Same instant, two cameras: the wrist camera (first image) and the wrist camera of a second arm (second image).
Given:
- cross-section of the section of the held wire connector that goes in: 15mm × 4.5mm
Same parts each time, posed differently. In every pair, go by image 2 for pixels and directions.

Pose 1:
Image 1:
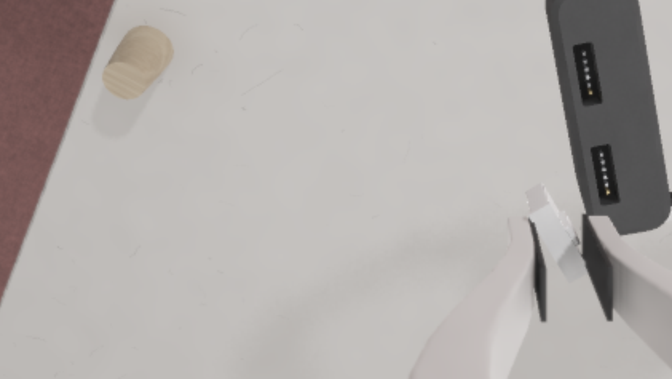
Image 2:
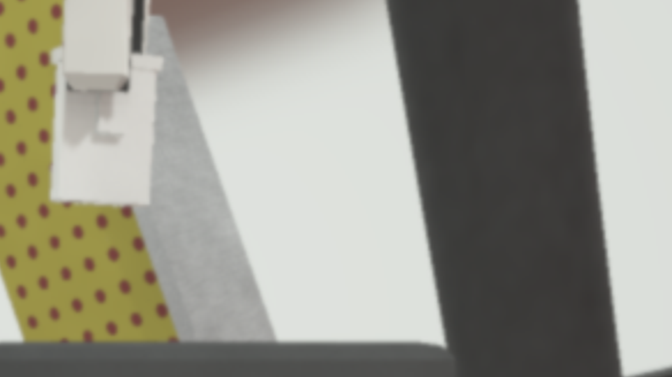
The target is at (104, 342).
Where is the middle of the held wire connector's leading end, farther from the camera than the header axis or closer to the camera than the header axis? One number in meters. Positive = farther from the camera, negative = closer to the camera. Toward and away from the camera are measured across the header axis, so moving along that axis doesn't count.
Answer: 0.0153
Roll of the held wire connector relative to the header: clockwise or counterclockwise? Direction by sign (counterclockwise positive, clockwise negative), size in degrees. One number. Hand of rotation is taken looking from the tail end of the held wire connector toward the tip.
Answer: 19.7
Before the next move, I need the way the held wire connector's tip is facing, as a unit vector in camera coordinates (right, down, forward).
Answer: [-0.05, 1.00, 0.08]

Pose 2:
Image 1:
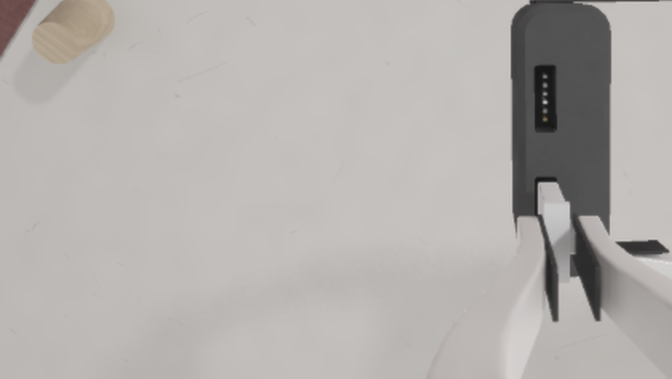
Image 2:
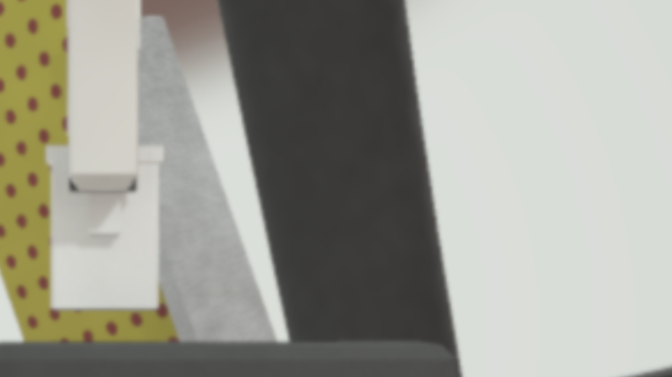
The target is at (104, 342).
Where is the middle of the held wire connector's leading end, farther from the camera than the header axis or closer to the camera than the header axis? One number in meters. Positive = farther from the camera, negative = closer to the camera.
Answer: 0.0000
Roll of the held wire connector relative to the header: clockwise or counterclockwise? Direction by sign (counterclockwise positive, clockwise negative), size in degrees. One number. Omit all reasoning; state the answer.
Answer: 0.0
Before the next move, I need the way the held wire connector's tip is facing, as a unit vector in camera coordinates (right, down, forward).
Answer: [0.00, 1.00, 0.03]

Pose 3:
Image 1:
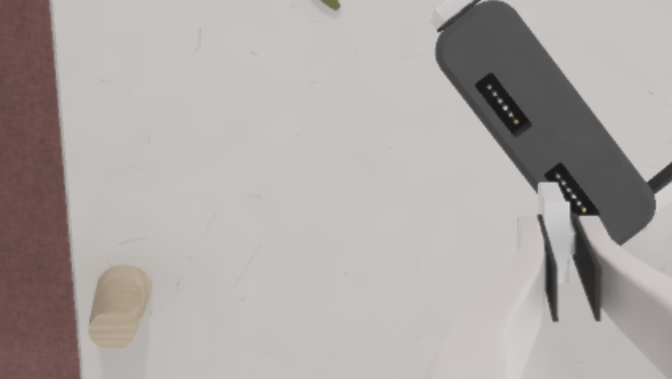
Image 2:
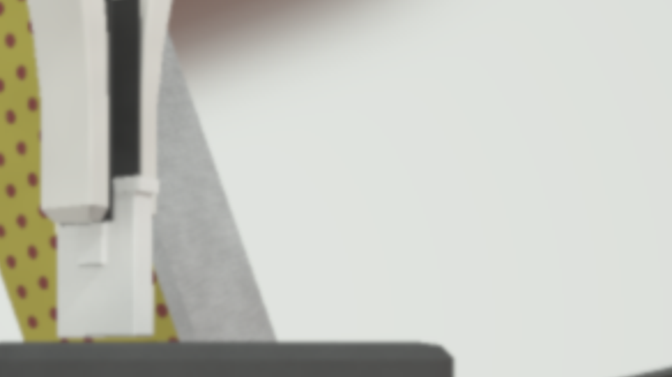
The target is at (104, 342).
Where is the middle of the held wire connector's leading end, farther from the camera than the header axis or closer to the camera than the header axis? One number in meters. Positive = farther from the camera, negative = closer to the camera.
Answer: 0.0072
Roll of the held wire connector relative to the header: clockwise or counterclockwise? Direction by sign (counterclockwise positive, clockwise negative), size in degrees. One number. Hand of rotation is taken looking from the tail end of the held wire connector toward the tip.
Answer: -37.3
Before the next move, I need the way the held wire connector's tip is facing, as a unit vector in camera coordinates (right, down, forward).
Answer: [0.00, 1.00, -0.03]
